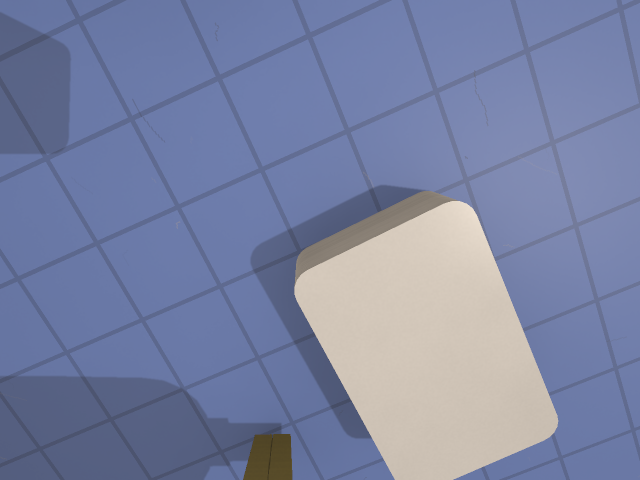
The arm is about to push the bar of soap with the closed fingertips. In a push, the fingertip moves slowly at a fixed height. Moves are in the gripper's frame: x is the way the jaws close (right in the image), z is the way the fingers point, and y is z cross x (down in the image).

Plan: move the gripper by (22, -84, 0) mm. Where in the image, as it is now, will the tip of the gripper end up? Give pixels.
(346, 206)

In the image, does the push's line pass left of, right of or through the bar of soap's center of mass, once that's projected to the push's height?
Left of it

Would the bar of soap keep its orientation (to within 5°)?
No.
